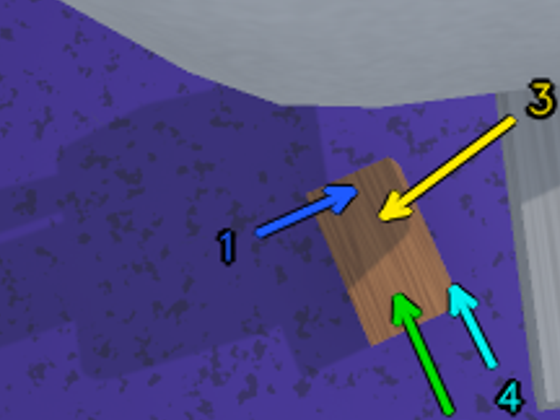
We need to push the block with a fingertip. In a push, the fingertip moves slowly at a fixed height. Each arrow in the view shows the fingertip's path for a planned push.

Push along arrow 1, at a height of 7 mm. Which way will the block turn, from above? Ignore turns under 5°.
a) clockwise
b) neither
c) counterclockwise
a

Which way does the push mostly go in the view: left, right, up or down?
right

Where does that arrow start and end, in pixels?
From [259, 233] to [351, 191]
